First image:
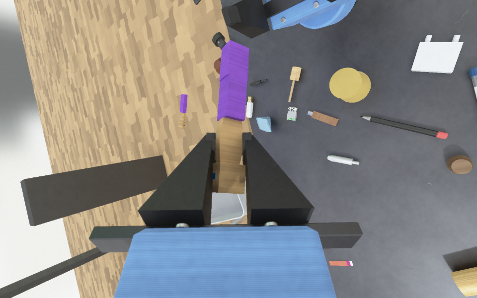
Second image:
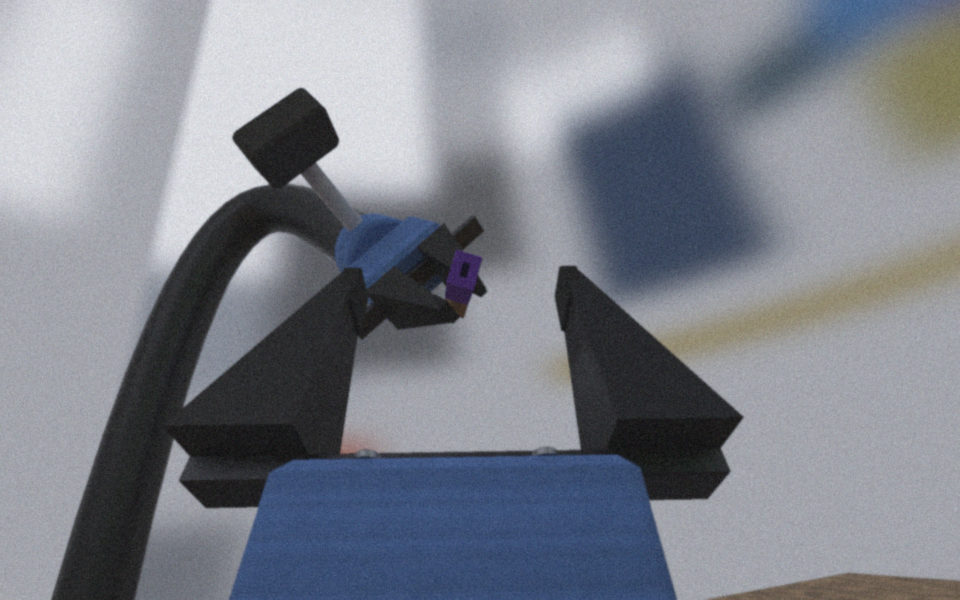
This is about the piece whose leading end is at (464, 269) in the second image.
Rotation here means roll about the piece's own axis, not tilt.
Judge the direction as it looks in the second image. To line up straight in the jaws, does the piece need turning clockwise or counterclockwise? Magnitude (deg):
Clockwise, 30°
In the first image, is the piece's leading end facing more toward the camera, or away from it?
Away
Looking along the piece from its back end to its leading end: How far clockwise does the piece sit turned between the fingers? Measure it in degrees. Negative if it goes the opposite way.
30
